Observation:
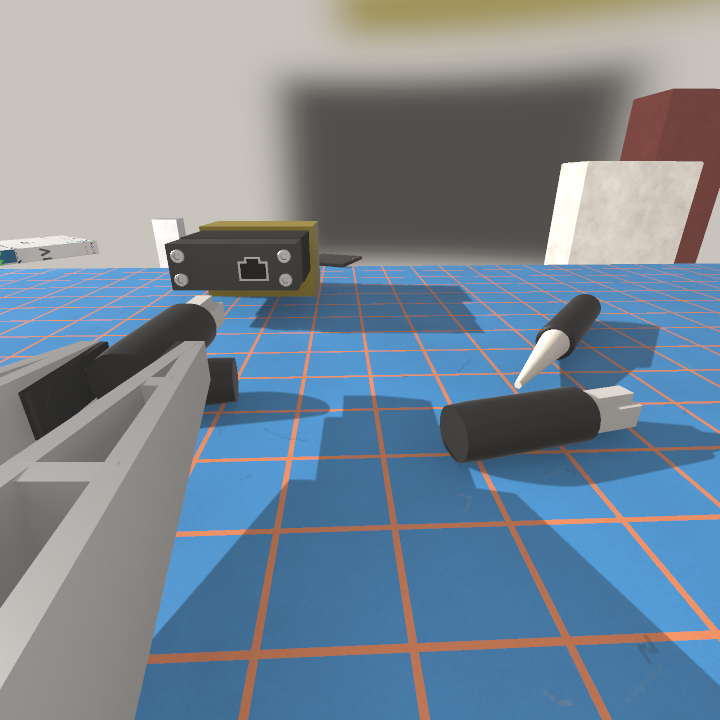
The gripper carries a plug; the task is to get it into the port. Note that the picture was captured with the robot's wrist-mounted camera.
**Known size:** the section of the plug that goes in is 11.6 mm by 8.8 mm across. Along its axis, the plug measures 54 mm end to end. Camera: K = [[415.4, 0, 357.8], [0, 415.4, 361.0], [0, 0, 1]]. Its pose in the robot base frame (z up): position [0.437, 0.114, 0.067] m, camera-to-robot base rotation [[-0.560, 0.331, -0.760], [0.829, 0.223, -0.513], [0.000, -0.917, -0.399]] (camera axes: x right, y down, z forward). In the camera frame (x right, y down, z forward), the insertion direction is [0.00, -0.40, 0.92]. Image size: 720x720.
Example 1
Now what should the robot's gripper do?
It's lined up and straight, so slide it straight in.
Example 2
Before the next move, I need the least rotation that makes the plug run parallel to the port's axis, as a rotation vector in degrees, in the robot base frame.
[0, 0, 0]
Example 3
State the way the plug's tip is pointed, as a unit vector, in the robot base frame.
[-0.83, -0.56, 0.00]
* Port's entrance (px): (253, 271)
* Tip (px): (206, 311)
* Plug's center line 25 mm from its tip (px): (177, 337)
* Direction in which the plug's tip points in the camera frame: [0.00, -0.40, 0.92]
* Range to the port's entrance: 21.2 cm
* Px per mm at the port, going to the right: 2.1
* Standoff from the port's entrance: 67 mm
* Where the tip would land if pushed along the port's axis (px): (253, 271)
